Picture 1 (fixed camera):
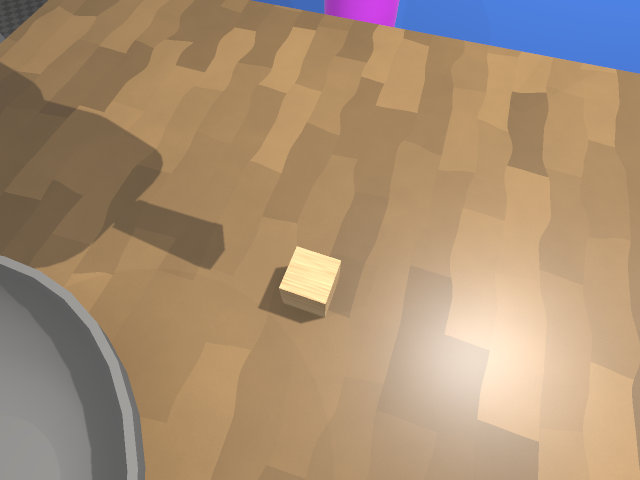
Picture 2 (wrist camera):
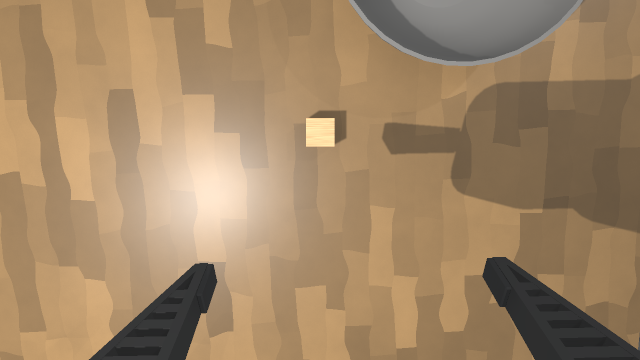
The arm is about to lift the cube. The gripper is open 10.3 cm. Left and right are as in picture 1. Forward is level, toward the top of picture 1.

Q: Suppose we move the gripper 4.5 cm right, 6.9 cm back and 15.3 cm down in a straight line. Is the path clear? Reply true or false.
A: true
